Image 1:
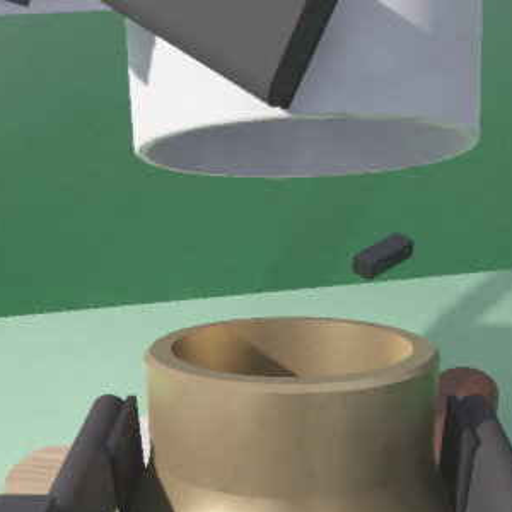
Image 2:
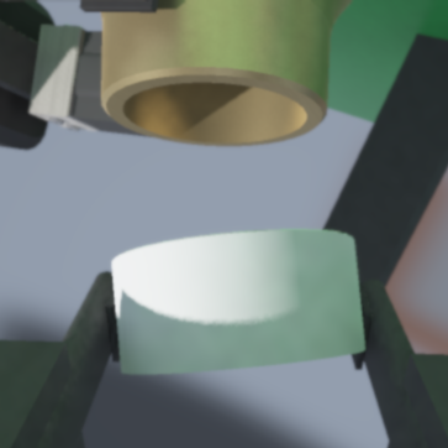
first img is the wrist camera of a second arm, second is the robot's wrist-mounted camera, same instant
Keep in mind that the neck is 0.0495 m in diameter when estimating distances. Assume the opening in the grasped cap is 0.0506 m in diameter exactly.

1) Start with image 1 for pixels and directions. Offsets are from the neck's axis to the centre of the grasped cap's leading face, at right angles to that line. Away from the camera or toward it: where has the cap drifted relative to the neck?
Away from it
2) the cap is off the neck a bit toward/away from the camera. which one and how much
away, 4.4 mm
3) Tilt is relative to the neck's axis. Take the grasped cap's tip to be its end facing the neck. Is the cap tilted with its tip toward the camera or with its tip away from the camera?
It's tilted 9° with its tip toward the camera.
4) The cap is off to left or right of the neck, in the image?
Right
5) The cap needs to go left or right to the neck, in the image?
Left
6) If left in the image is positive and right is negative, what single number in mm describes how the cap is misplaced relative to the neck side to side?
-2.3 mm
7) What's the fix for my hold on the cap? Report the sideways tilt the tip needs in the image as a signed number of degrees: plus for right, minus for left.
-2°
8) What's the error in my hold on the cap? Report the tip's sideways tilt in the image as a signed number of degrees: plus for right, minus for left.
2°
